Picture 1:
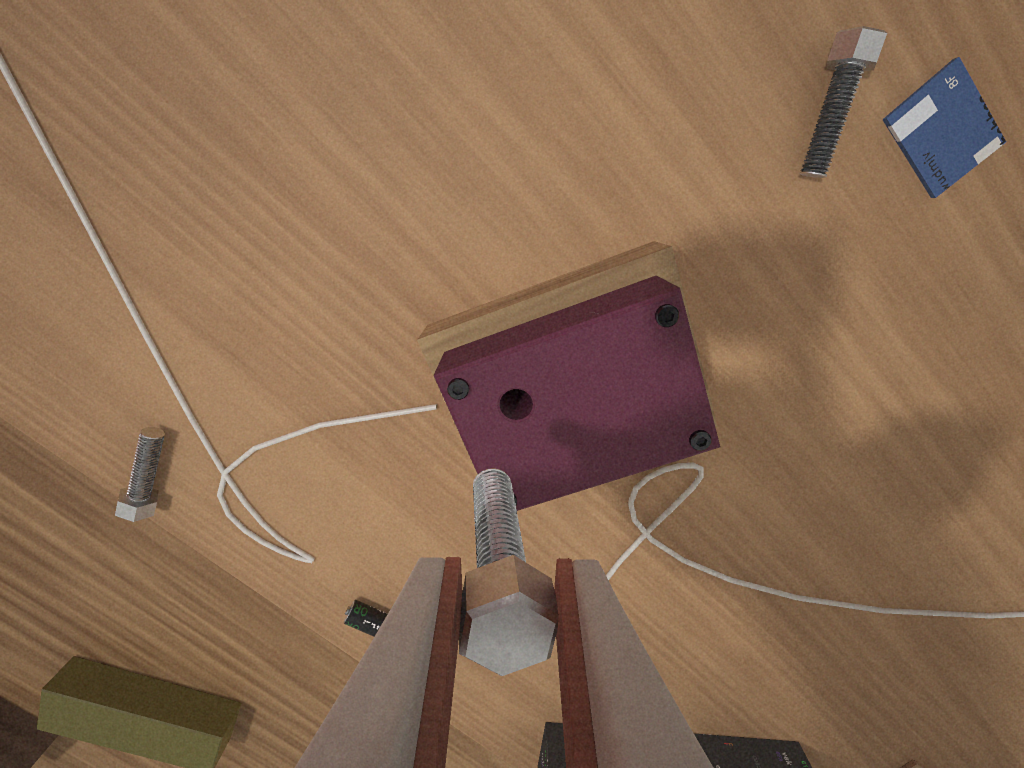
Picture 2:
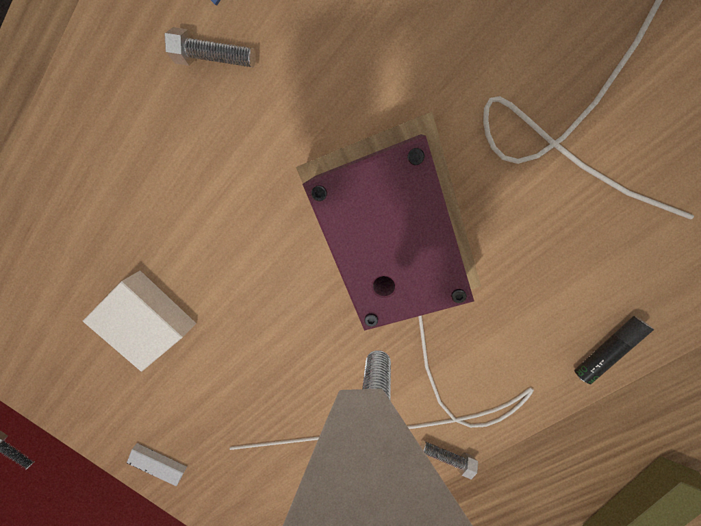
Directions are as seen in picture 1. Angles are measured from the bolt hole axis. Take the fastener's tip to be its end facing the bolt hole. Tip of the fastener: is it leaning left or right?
Left.
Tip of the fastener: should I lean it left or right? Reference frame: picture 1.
Right.
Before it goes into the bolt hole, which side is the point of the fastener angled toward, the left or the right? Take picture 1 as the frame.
It's angled toward the left.
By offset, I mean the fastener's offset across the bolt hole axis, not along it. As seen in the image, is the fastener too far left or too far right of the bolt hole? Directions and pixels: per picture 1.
Too far left
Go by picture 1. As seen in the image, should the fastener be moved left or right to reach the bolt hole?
Right
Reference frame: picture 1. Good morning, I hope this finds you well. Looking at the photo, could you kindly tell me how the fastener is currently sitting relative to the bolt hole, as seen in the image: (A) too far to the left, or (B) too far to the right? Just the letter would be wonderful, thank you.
A
